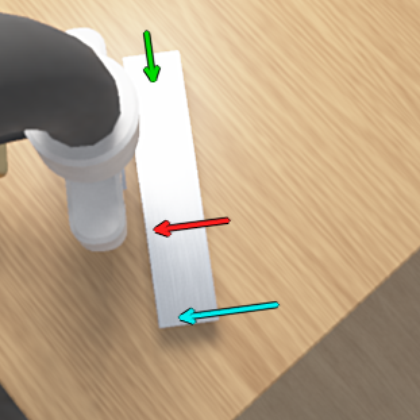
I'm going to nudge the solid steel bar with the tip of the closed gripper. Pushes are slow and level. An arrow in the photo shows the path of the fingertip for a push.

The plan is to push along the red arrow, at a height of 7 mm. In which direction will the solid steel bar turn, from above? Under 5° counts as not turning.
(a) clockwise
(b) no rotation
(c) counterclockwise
a
